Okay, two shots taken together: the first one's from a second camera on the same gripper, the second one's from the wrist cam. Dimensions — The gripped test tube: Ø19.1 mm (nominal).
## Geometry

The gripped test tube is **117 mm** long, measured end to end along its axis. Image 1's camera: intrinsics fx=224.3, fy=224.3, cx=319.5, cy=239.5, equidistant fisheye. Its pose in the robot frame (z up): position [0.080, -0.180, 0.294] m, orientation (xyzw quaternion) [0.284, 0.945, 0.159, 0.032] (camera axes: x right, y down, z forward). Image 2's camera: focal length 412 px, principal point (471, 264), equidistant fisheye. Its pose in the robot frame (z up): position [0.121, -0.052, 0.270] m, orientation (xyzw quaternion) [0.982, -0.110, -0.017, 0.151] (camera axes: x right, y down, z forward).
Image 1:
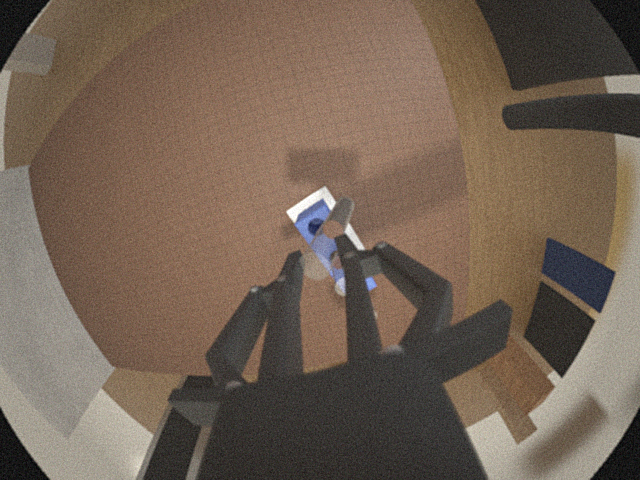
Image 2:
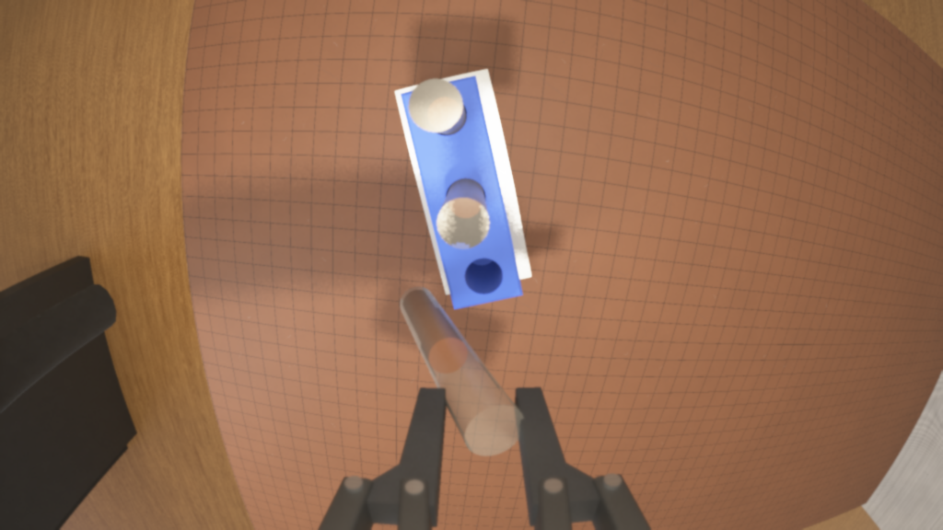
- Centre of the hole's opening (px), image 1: (317, 227)
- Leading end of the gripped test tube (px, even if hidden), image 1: (345, 204)
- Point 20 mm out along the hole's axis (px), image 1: (317, 232)
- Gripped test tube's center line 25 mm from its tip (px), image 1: (341, 212)
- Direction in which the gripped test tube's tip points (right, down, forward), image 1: [0.25, -0.45, 0.86]
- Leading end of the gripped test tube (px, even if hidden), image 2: (416, 302)
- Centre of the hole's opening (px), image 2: (483, 276)
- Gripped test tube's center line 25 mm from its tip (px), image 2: (426, 319)
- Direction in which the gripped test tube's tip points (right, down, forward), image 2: [-0.31, -0.24, 0.92]
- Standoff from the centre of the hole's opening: 0.43 cm
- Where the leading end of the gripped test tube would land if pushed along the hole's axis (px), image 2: (417, 299)
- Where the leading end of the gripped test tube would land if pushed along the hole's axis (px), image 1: (344, 203)

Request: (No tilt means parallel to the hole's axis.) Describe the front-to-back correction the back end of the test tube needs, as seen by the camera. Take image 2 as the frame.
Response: Leaning away from the camera

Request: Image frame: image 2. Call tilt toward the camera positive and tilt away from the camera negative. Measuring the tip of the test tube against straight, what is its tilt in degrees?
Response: -5.3°

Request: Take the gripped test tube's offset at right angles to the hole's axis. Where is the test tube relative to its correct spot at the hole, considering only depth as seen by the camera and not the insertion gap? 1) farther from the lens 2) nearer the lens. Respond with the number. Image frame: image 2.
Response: 1

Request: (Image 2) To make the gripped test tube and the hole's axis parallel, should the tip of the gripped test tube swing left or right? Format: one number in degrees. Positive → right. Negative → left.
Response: 17.7

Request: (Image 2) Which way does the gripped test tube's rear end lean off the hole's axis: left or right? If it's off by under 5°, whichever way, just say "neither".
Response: Right
